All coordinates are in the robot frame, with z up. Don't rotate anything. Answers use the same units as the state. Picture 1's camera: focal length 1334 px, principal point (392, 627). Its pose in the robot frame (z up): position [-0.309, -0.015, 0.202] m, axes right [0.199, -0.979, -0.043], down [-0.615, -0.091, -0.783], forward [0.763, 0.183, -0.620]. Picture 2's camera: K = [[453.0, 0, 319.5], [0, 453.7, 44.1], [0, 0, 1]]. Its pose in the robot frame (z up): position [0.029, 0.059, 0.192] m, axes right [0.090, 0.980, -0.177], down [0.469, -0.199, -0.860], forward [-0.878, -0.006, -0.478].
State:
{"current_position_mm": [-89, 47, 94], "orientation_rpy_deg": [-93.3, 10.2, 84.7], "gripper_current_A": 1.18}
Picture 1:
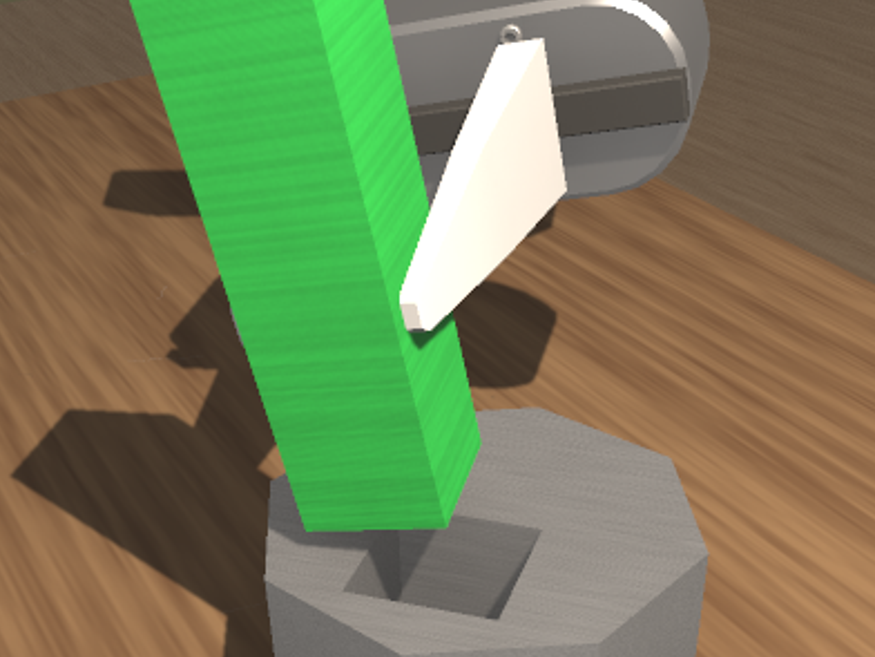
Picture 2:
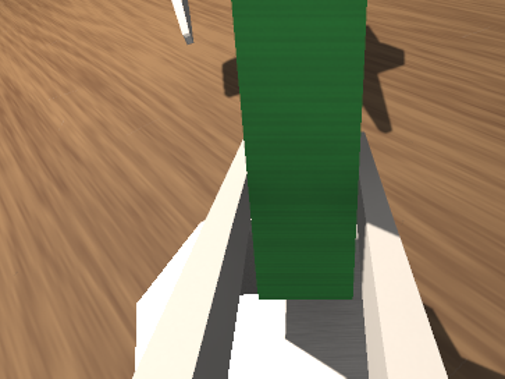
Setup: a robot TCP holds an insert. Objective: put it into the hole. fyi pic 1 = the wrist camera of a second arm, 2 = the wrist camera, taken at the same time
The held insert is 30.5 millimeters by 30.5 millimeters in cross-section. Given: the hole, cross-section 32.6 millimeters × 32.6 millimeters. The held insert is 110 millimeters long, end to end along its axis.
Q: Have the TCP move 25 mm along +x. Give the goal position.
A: [-64, 47, 94]
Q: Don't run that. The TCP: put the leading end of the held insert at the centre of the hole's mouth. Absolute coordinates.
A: [-101, 35, 85]
